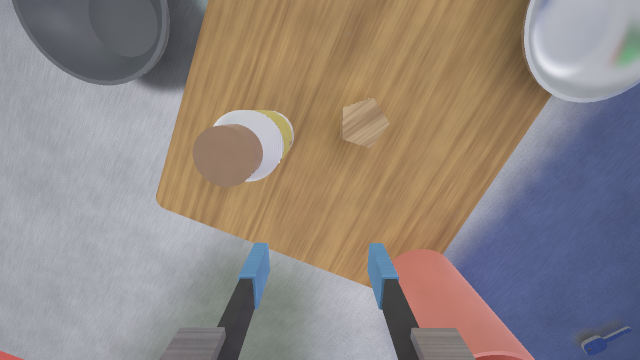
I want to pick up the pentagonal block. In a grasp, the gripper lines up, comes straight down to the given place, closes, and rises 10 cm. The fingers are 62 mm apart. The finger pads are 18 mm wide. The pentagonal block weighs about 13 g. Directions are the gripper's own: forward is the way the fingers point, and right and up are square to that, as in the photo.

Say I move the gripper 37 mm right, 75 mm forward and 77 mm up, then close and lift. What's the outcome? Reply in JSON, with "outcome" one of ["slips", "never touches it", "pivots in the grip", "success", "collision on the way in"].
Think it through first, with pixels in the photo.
Open fingertips: (326, 125) and (399, 125)
Their height above the table: 6 mm
Way in: clear.
The fingers overlap it by 16 mm from their tips.
Width at the pads: 36 mm
Once gripped, the pads press on it head-on.
Weight: about 13 g
Center of mass: (361, 123), 2 mm horizontally from the middle of where it's gripped
The pads can hold that.
Answer: {"outcome": "success"}
